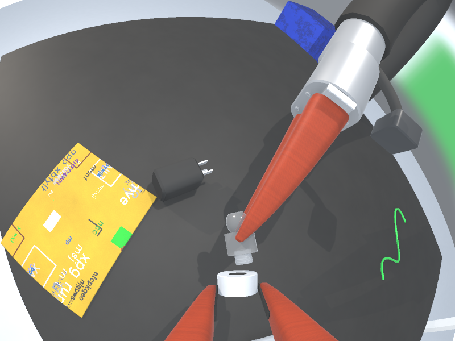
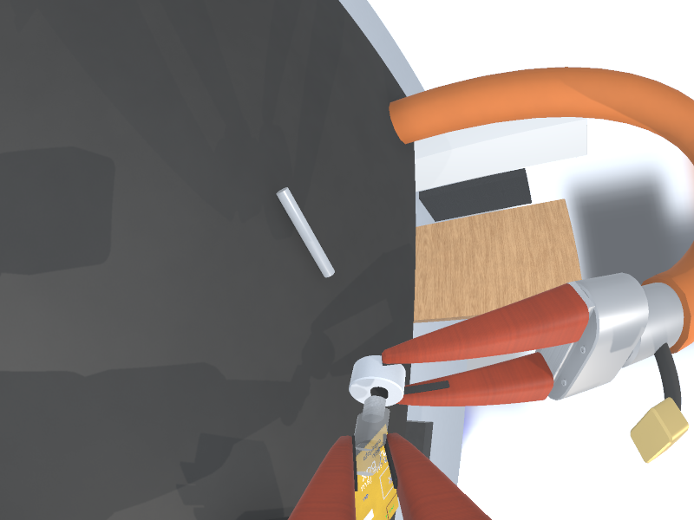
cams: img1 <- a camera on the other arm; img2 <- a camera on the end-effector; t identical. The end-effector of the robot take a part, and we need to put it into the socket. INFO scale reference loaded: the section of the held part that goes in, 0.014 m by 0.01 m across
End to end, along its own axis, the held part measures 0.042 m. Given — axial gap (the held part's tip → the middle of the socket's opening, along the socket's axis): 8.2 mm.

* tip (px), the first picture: (244, 263)
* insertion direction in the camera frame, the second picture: [0.21, -0.57, 0.79]
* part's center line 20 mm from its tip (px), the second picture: (370, 434)
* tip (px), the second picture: (375, 400)
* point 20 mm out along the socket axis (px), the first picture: (237, 249)
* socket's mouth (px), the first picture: (237, 273)
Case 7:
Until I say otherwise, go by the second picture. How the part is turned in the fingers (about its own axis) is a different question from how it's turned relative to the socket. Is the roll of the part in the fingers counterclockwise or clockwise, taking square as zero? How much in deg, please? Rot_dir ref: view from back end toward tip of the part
clockwise, 23°
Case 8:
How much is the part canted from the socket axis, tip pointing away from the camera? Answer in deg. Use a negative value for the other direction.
-8
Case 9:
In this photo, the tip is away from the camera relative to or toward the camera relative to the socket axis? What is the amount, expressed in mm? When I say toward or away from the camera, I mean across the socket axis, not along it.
toward, 5.2 mm
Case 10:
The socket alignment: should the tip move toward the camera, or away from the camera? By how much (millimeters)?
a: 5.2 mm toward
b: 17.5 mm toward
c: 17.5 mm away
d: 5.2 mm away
d
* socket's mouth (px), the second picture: (379, 393)
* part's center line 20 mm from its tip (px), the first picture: (240, 239)
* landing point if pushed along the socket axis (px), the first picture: (244, 273)
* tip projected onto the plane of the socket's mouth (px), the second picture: (377, 388)
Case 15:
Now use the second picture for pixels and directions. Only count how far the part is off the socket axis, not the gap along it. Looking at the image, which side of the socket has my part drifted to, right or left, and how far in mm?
Left, 1.6 mm
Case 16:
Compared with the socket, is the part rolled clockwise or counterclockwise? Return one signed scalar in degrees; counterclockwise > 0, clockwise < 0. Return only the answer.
-30
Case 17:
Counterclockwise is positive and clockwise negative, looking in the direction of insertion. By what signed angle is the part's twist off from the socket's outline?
-30°
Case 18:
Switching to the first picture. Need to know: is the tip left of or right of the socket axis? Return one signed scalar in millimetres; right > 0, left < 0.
5.3
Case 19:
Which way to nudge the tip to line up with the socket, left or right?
left
